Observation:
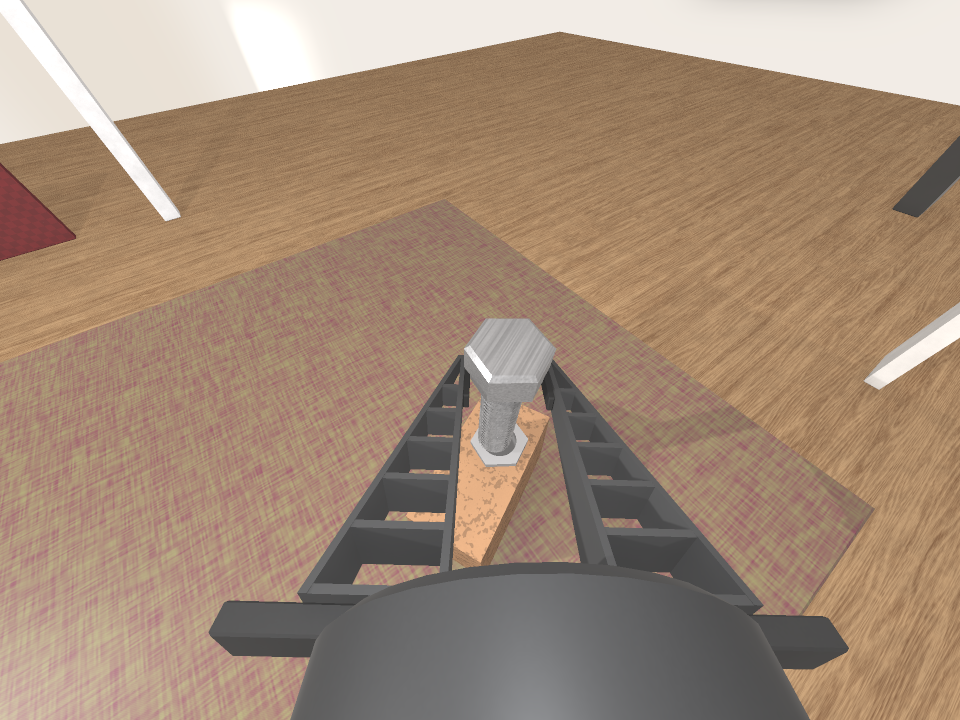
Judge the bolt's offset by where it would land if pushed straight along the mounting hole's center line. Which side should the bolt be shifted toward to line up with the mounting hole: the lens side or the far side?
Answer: the far side

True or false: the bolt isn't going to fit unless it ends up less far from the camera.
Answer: False

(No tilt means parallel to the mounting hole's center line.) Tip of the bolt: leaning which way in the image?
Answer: Left

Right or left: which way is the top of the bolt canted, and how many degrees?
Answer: Right, 4 degrees

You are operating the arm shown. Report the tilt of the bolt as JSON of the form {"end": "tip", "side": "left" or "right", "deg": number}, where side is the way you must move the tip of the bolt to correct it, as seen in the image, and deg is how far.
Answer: {"end": "tip", "side": "right", "deg": 4}

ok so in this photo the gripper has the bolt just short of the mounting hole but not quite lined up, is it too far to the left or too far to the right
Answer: too far to the left

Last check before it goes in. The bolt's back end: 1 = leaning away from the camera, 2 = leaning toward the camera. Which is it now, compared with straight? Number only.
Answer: 2

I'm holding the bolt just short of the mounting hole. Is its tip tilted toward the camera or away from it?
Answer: Away from the camera.
